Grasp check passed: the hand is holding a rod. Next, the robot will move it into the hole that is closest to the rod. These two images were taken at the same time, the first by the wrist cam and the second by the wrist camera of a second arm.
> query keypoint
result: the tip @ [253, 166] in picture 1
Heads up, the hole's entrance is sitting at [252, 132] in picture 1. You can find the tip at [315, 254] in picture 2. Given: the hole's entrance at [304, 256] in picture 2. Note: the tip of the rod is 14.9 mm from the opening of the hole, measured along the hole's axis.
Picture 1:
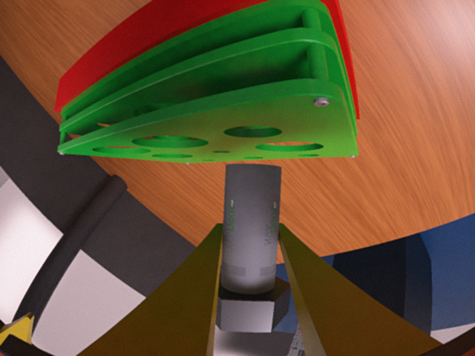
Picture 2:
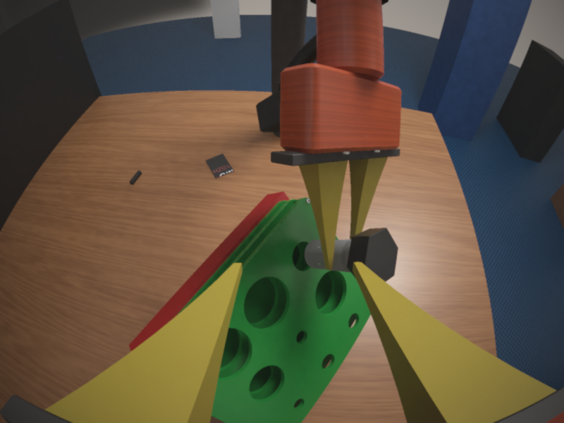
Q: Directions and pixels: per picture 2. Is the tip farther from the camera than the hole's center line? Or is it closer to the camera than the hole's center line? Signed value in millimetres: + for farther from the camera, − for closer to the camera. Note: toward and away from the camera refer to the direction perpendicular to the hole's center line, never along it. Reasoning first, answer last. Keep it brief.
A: Picture 2: tip at [315, 254], hole at [304, 256]
Picture 1: tip at [253, 166], hole at [252, 132]
Let g be the gap along the axis, d the offset away from picture 2's camera, and s the offset downward in picture 2
s ≈ -2.8 mm
In picture 2 it looks 9.2 mm out along the axis: 0.67 g + 0.74 d + 0.01 s = 9.2
In picture 1 it looks 14.0 mm out along the axis: 0.98 g + 0.08 d + 0.18 s = 14.0
Solving: g = 14.9 mm, d = -1.0 mm
Final answer: -1.0

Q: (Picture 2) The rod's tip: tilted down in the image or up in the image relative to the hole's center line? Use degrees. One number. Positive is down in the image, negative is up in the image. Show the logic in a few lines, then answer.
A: Tip at [315, 254]
50 mm back along its center line: [364, 256]
If it were straight, that would be at [367, 257]
The difference has a component of 1.0 px up in the image
At about 1.49 px/mm, that's 1.0 / 1.49 = 0.7 mm
Its tail end leans asin(0.7 / 50) = 1° that way, so its tip points down in the image
Final answer: 1
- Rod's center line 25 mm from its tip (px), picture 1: [250, 227]
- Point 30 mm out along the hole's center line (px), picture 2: [330, 258]
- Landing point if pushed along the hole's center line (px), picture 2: [303, 253]
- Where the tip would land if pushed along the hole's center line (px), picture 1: [253, 131]

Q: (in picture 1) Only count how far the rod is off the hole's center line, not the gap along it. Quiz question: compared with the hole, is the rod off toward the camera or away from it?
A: Toward it

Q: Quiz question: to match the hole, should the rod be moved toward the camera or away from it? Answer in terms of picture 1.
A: Away from it
